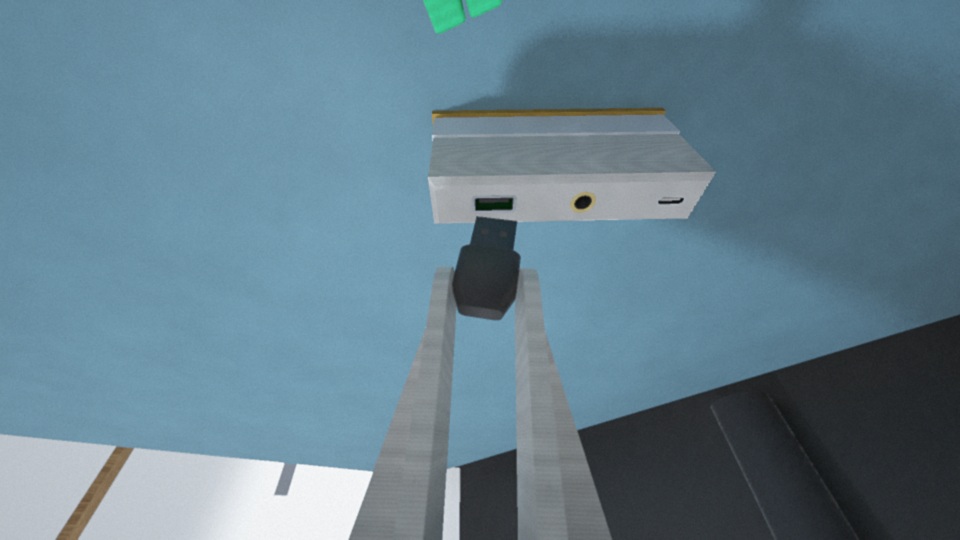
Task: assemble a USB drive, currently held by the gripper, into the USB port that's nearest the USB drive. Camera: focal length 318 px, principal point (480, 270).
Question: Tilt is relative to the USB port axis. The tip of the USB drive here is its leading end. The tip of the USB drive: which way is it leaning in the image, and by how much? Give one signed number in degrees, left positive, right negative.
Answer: -12°

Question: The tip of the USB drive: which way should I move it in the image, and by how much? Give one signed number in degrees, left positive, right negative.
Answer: 12°

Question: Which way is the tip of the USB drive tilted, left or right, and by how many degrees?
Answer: Right, 12 degrees

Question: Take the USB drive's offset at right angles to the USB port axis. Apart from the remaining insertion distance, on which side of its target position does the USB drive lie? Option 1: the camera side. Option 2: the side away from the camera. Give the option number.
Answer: 1

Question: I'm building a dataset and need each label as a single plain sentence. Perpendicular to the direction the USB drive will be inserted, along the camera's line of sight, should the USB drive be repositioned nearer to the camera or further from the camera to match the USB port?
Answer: It should be repositioned further from the camera.

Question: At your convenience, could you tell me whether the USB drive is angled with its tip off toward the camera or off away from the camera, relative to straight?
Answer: Toward

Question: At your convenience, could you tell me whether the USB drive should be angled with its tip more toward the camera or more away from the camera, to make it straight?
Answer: Away
